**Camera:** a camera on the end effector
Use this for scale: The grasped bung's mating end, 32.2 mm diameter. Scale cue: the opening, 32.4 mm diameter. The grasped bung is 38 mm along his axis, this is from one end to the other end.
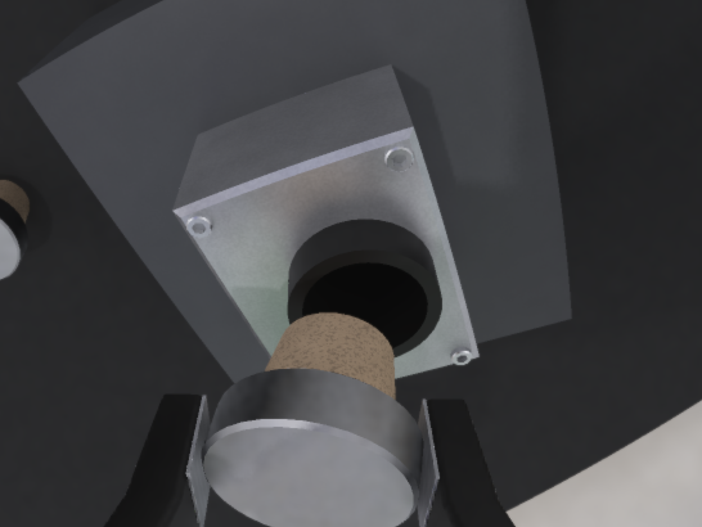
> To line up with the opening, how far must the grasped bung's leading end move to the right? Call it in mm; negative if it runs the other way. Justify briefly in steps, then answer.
Leading end at [336, 355], opening at [365, 311]
Gap along the axis ≈ 14.3 mm
Pushed straight in, it lands at [334, 314]
Its miss has a component of 31.0 px to the left
Scale that way ≈ 3.9 px/mm
Offset = 31.0 / 3.9 = 7.9 mm
Answer: 7.9
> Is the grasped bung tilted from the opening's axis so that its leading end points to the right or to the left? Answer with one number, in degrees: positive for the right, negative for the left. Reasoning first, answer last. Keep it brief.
Leading end at [336, 355]
30 mm back along its center line: [313, 459]
If it were straight, that would be at [341, 462]
The difference has a component of 27.5 px to the left
At about 4.79 px/mm, that's 27.5 / 4.79 = 5.7 mm
Its tail end leans asin(5.7 / 30) = 11° that way, so its leading end points to the right
Answer: 11
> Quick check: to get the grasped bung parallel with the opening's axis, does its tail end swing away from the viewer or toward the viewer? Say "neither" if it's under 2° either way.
neither
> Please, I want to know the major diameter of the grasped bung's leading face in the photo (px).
115 px
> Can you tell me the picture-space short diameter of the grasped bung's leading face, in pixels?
78 px
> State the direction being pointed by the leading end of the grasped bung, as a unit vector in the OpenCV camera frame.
[0.18, -0.73, 0.66]
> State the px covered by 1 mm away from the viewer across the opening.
2.8
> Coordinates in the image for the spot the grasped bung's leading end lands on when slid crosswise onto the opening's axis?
[369, 352]
